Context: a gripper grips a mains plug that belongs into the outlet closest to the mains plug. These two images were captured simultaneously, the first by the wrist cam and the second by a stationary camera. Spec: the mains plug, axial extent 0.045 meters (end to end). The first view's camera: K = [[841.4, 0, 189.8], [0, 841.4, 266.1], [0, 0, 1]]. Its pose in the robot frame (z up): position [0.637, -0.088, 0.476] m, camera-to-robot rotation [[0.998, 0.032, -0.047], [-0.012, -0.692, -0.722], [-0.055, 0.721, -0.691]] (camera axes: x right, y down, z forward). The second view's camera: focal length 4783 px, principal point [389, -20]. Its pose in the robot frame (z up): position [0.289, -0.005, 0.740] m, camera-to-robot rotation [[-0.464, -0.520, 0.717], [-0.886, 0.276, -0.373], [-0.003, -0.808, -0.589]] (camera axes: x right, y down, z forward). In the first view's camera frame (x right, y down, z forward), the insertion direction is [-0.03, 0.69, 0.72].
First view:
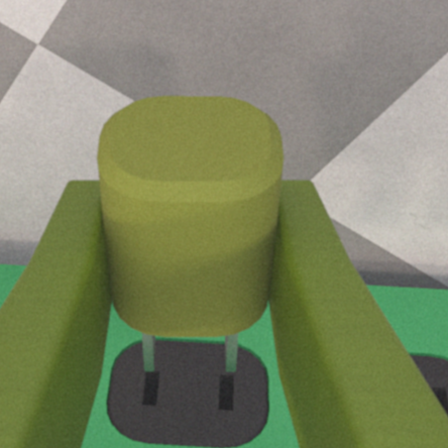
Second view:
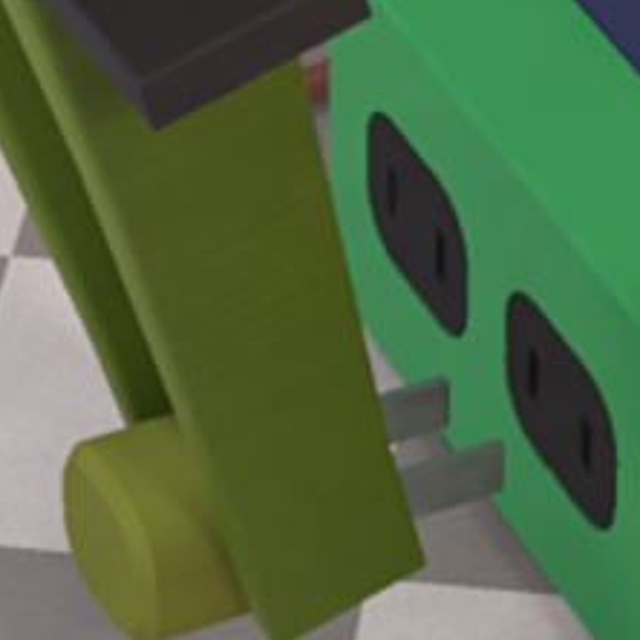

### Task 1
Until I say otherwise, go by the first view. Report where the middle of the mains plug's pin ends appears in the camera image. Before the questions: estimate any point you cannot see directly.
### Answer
[190, 356]
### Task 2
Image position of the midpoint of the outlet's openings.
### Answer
[188, 389]
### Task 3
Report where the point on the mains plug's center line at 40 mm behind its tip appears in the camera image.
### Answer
[190, 166]
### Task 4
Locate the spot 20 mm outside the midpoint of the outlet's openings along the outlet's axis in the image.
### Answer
[191, 312]
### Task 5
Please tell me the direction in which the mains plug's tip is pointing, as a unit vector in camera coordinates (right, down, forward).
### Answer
[0.00, 0.66, 0.75]
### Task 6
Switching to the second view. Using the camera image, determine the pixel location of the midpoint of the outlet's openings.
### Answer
[559, 410]
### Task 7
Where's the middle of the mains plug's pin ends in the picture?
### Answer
[475, 431]
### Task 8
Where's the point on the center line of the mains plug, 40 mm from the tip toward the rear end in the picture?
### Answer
[140, 535]
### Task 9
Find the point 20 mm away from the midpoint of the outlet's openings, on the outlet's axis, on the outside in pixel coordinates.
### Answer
[394, 463]
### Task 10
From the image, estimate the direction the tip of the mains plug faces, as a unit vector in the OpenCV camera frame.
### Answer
[0.89, -0.24, 0.38]
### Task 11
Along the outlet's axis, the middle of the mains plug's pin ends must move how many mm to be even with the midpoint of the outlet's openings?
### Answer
10.3 mm
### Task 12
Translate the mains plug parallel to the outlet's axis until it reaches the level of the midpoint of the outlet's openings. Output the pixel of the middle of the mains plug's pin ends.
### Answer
[559, 404]
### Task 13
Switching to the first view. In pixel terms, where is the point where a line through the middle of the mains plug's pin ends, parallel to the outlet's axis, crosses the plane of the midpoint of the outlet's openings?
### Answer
[188, 393]
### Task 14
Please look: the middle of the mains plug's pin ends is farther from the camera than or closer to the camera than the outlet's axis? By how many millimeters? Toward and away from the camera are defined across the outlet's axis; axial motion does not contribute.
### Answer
Closer, 0.8 mm
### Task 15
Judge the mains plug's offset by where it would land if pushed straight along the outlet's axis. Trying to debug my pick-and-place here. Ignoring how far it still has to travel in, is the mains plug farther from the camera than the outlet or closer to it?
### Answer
Closer
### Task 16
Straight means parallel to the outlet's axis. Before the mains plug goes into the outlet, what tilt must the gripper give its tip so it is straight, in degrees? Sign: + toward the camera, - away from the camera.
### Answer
+2°
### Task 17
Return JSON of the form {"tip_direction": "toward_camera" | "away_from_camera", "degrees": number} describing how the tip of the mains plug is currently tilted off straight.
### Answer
{"tip_direction": "away_from_camera", "degrees": 2}
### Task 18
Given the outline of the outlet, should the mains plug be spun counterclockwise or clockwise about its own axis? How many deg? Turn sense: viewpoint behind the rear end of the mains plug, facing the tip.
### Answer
Clockwise, 3°
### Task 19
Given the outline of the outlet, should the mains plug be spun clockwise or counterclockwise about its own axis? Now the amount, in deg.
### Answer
Clockwise, 3°
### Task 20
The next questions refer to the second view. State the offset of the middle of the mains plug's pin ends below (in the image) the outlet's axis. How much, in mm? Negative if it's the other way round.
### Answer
-0.6
